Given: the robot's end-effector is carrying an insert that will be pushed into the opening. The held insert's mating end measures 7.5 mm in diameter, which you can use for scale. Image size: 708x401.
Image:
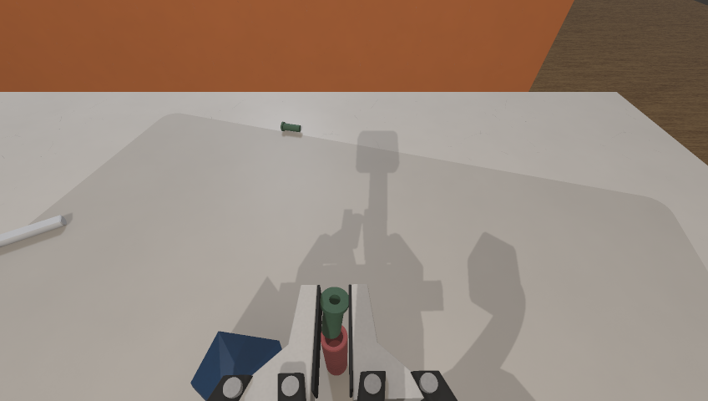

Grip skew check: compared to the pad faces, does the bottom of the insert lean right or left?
Left

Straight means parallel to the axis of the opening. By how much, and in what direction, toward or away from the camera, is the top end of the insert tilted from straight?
9° away from the camera

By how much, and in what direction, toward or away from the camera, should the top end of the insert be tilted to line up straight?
9° toward the camera

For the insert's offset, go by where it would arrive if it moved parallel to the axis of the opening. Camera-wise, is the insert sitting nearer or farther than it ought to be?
nearer

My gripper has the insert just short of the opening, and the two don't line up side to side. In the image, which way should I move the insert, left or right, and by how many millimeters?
Right, 0.7 mm

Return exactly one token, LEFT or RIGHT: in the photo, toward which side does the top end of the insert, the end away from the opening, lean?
RIGHT

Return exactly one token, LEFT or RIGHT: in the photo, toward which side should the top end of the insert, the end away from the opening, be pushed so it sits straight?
LEFT

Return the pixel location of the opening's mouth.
x=333, y=336

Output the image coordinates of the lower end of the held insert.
x=331, y=329

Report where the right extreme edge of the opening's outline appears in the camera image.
x=343, y=334

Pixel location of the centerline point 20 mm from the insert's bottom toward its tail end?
x=334, y=299

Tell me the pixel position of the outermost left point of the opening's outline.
x=324, y=338

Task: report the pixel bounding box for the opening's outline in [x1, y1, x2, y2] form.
[324, 327, 343, 346]

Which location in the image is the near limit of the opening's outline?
x=335, y=346

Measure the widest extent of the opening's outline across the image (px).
20 px

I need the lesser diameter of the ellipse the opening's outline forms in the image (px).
18 px

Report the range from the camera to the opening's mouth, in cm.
14.8 cm

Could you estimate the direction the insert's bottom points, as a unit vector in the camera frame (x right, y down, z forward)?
[-0.11, 0.77, 0.62]

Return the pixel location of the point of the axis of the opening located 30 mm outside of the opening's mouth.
x=331, y=312

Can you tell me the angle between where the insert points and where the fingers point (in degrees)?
100 degrees

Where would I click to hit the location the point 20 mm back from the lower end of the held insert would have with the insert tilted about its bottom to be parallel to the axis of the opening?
x=328, y=309

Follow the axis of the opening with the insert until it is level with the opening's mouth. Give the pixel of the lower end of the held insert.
x=333, y=347
